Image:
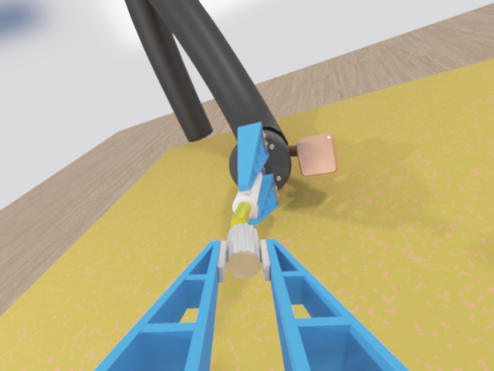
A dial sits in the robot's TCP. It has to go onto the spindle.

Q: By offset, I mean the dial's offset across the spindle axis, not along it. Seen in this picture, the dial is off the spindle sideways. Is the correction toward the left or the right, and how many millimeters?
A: Toward the left, 3.7 mm

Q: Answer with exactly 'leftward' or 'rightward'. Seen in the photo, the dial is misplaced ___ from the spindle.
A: rightward

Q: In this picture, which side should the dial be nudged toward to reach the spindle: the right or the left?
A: It should be nudged toward the left.

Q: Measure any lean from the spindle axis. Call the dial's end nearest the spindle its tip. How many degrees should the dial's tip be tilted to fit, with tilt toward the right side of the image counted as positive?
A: 10°

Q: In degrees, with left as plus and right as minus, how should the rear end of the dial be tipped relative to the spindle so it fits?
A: +10°

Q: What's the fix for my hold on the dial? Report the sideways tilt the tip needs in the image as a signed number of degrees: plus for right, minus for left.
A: 10°

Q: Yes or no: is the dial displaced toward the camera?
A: Yes

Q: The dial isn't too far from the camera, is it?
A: No, it isn't.

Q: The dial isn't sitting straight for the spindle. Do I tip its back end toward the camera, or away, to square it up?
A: Toward

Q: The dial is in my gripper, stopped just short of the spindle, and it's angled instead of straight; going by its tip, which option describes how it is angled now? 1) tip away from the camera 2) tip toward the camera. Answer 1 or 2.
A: 2
